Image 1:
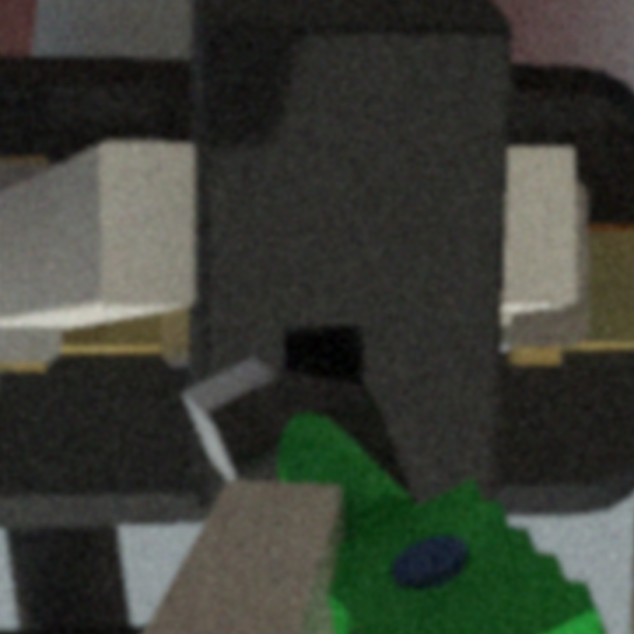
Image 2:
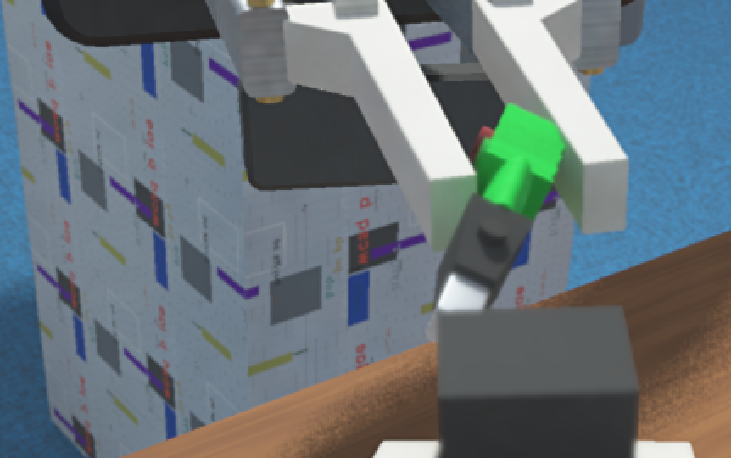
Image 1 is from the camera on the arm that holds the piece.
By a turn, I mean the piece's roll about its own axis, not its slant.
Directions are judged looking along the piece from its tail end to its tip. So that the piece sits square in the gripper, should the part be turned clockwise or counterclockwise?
Clockwise
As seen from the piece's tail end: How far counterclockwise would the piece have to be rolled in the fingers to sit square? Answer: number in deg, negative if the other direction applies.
-21.9
